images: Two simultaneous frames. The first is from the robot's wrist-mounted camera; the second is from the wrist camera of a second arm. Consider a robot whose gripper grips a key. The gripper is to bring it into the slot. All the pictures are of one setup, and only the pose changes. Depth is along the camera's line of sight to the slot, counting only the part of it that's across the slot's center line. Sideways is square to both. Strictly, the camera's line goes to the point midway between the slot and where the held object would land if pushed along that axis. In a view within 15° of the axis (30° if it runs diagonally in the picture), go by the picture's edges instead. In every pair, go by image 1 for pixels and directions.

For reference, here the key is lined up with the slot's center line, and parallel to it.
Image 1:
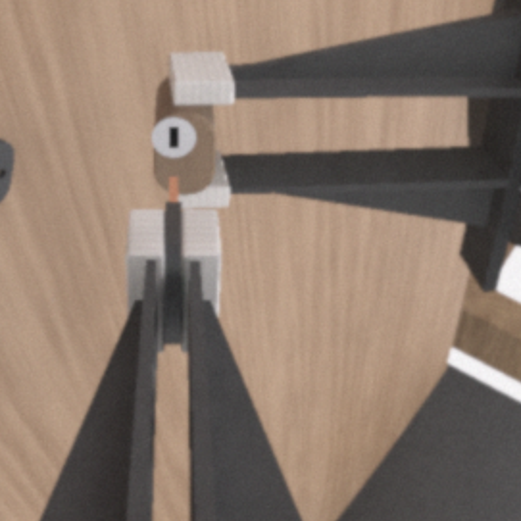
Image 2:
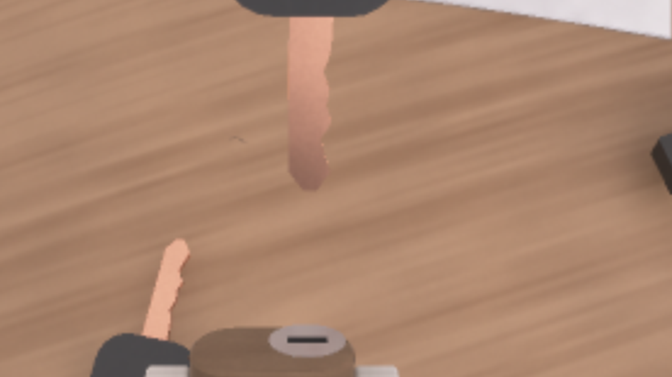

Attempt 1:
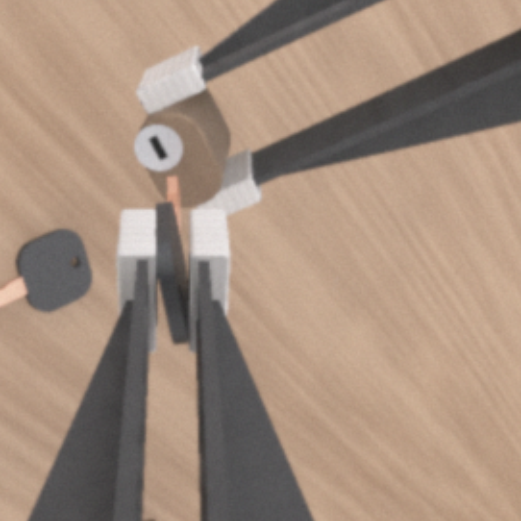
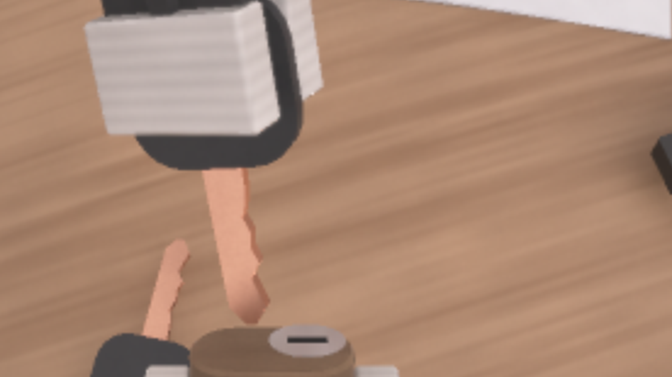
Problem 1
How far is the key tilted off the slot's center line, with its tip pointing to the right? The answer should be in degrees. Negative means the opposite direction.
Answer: -9
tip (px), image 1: (173, 181)
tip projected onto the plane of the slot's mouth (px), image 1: (175, 175)

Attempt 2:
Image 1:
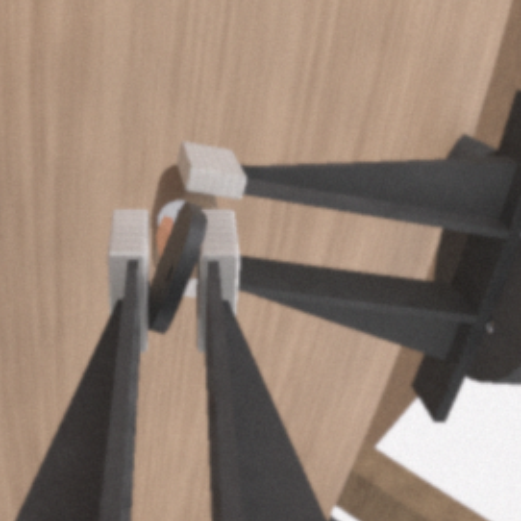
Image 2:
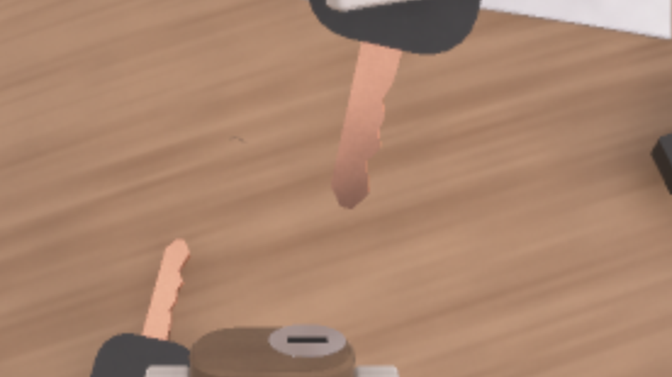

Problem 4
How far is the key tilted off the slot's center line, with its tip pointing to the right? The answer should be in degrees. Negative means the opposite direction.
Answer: -3
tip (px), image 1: (163, 225)
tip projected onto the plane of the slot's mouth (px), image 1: (162, 196)

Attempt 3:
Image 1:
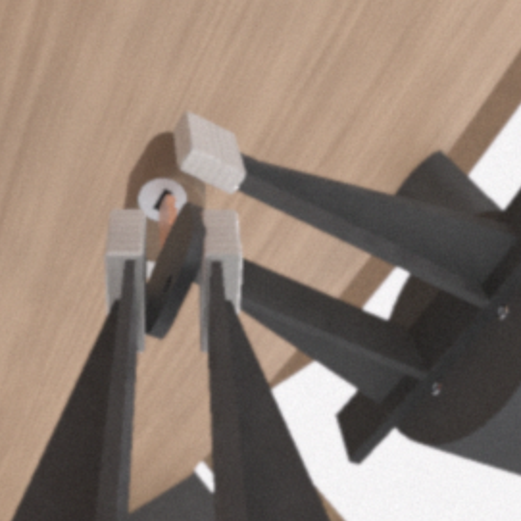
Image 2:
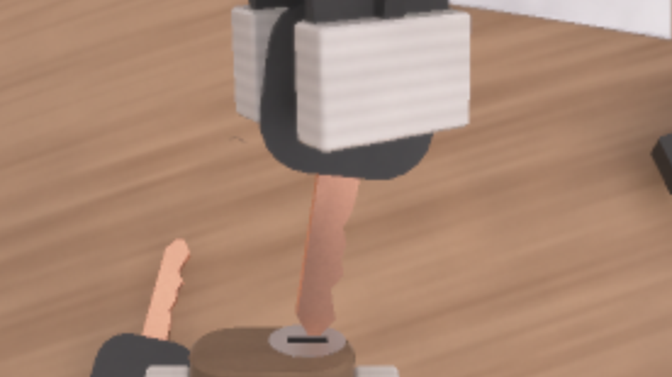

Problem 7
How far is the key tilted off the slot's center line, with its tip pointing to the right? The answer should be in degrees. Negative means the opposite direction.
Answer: -3
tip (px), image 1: (166, 202)
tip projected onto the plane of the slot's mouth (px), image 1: (166, 199)
